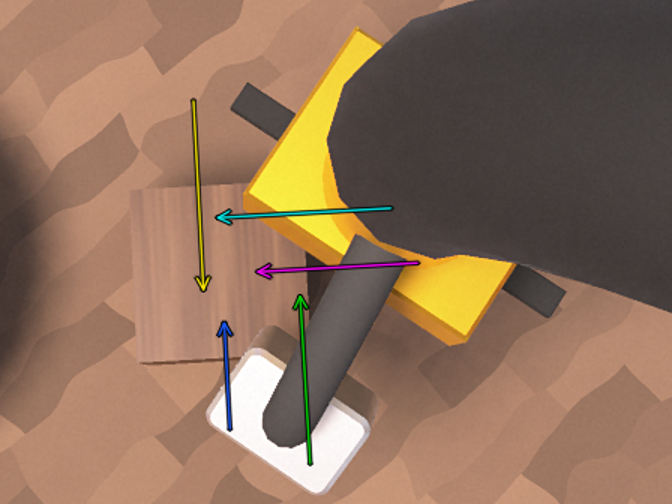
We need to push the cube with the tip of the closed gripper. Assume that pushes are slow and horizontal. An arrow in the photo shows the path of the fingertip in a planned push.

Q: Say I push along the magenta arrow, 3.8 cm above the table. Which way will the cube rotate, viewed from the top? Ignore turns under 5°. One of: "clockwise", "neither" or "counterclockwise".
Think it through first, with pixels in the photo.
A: The push goes from (417, 262) to (257, 271).
In the photo, it goes mostly left.
The center of mass is at (221, 277).
The push's line passes through the center of mass.
Pushing left, through the center of mass, slides it with almost no turn.
Answer: neither
